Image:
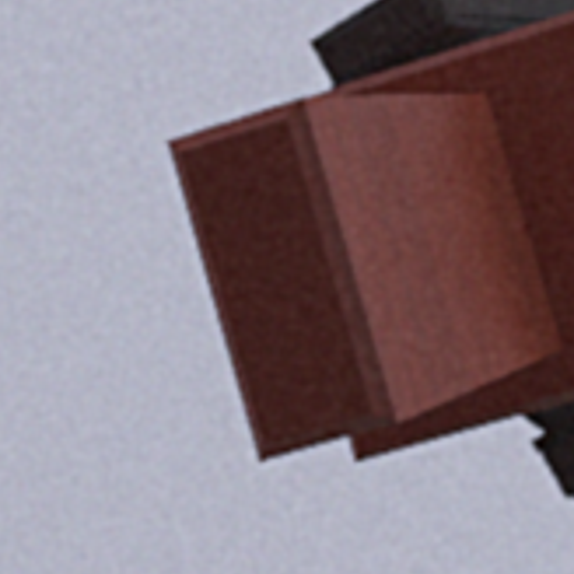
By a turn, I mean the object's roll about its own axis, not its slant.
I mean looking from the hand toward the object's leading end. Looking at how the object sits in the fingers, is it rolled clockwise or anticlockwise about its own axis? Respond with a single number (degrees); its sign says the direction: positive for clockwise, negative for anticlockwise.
-13
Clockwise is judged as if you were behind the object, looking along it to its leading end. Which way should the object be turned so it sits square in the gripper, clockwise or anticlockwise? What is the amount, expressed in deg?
Clockwise, 13 deg
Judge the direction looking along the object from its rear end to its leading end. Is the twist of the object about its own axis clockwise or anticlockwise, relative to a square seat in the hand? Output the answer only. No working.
Anticlockwise
